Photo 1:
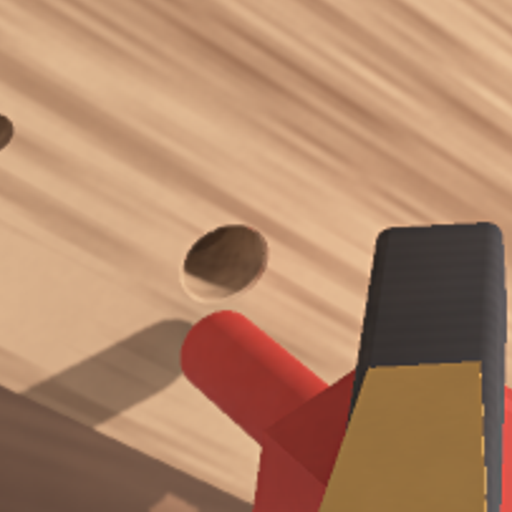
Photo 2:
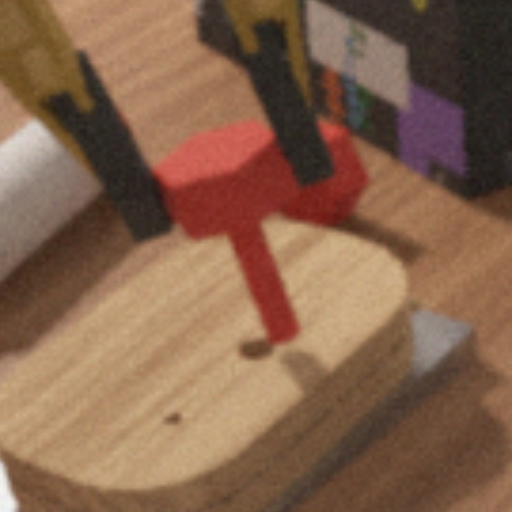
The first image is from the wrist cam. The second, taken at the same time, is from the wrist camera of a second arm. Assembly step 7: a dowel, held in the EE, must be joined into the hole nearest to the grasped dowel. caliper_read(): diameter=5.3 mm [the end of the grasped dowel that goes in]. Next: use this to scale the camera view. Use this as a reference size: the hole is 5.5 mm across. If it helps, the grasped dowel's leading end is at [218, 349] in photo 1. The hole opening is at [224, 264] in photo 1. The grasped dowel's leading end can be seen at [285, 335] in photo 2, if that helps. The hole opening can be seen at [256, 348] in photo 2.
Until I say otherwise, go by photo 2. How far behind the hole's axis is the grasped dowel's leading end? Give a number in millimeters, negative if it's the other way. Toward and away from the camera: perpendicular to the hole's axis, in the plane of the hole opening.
-1.4
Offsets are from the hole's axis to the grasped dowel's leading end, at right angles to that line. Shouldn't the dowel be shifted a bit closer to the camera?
No
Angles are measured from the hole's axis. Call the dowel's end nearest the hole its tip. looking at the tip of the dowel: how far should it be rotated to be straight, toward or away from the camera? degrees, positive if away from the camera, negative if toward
+6.3°
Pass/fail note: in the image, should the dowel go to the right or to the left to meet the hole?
To the left
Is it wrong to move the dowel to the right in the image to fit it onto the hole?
Yes
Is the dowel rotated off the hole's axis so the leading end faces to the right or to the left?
Right
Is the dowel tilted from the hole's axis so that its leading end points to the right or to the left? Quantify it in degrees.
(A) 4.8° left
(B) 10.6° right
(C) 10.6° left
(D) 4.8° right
B
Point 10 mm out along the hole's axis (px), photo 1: [280, 351]
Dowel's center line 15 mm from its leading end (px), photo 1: [327, 443]
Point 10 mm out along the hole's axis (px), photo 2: [247, 293]
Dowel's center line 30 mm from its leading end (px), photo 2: [216, 159]
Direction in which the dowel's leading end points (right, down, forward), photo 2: [0.33, 0.83, 0.45]
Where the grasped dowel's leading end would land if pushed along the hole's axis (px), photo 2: [287, 349]
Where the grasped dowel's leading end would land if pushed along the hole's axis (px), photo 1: [204, 327]
